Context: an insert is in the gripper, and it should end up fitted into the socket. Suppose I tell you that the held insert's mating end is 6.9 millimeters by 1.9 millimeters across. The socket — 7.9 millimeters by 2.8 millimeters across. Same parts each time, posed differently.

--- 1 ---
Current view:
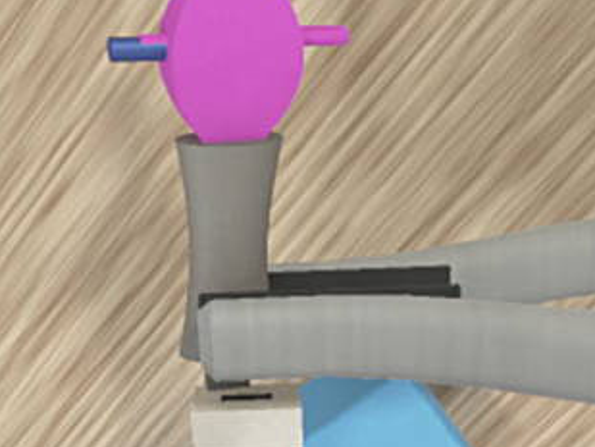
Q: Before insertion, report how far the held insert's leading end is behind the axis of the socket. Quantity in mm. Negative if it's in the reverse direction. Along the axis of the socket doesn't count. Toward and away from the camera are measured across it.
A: 1.3

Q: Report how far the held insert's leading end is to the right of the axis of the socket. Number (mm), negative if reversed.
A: -2.9

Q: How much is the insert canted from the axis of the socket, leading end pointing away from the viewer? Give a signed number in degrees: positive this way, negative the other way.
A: 8

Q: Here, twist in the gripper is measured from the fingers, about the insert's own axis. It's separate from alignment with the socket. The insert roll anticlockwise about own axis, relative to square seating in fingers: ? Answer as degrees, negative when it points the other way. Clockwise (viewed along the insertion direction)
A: 19

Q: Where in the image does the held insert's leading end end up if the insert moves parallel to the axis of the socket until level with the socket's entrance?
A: (227, 395)

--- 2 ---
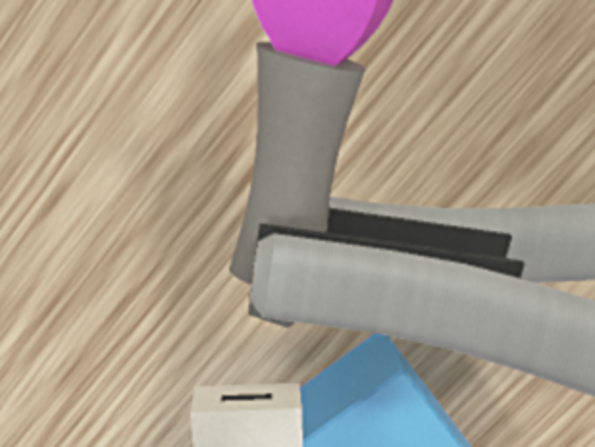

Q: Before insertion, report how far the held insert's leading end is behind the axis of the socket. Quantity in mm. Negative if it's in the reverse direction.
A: 0.4

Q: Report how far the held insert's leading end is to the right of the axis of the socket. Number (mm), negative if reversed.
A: 4.2

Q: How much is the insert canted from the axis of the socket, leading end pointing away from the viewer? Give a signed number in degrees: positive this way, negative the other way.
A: 9

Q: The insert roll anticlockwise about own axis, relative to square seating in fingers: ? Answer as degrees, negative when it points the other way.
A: -24

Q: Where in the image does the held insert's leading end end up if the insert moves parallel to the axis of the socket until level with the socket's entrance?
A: (273, 395)

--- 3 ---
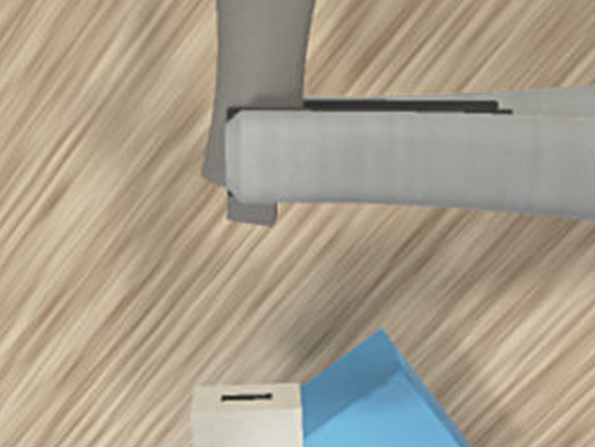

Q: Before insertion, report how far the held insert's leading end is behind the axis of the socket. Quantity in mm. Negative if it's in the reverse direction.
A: 0.4

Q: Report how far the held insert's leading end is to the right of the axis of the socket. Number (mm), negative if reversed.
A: 2.0

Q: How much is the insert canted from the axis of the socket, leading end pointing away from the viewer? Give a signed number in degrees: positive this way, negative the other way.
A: 16

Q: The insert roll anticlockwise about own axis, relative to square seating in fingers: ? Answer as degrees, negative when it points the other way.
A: -10

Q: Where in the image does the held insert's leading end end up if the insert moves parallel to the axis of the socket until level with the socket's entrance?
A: (259, 395)

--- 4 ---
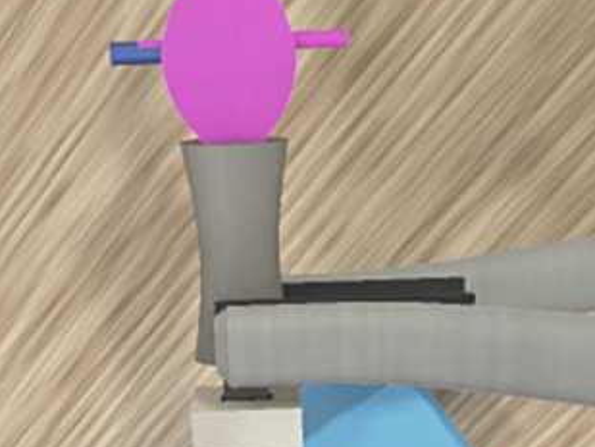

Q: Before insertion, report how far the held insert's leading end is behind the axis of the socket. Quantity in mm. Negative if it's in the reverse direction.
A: 0.0

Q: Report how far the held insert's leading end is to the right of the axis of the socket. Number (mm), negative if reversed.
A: 0.0

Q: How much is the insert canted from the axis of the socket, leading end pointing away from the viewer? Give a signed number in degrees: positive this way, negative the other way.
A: 0

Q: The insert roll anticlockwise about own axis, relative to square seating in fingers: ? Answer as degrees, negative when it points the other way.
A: 0

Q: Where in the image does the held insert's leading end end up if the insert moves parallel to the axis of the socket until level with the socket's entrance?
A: (246, 397)

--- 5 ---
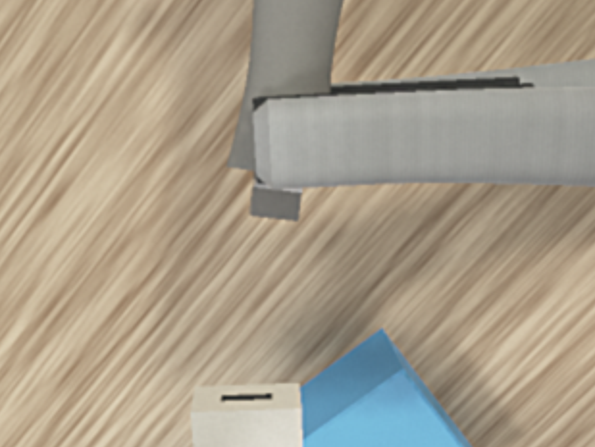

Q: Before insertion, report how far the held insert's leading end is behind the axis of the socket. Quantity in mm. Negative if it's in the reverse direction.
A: 0.2

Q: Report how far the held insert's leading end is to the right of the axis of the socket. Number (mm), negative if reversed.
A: 5.2

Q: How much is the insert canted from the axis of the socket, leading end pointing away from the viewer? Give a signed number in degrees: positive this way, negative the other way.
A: -8

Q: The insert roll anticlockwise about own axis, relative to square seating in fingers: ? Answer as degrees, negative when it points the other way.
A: 11

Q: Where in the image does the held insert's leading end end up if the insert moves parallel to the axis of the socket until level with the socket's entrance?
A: (279, 395)

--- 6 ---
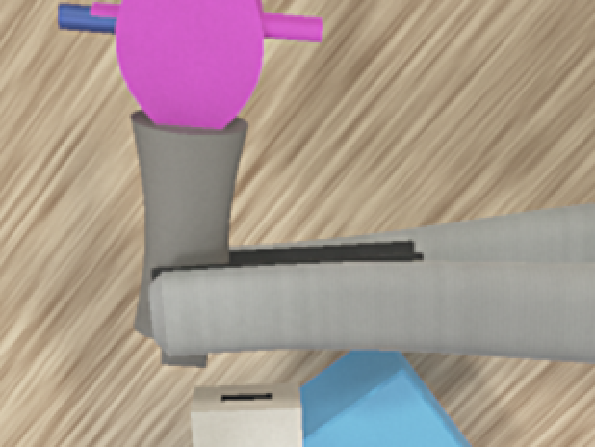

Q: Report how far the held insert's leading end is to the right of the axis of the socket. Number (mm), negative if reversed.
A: -9.2

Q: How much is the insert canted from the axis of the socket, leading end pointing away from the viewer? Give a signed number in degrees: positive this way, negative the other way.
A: 17

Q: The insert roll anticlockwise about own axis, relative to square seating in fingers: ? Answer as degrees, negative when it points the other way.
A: 1

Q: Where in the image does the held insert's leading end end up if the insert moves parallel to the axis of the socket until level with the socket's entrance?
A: (187, 400)

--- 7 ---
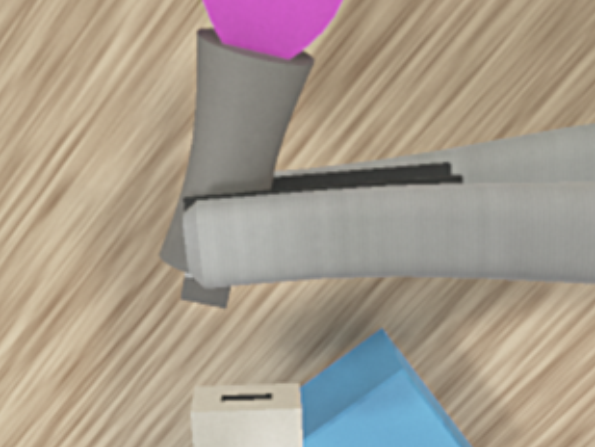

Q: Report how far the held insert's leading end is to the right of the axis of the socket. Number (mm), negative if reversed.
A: -5.6

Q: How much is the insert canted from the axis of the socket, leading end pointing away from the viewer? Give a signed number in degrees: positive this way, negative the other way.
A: 17

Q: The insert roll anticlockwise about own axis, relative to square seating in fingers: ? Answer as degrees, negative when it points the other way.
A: 2

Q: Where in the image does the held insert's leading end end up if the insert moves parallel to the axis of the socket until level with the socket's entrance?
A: (210, 398)

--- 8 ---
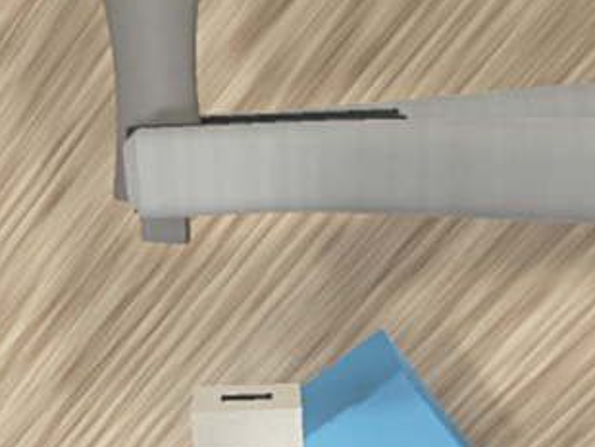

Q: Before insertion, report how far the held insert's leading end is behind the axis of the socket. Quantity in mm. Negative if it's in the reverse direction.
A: 1.0

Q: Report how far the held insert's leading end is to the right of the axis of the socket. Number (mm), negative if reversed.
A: -10.5

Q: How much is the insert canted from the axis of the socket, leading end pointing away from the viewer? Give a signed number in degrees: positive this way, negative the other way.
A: 3

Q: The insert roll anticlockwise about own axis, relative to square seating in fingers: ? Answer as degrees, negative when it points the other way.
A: -18

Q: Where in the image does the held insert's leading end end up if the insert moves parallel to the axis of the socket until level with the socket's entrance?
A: (178, 398)
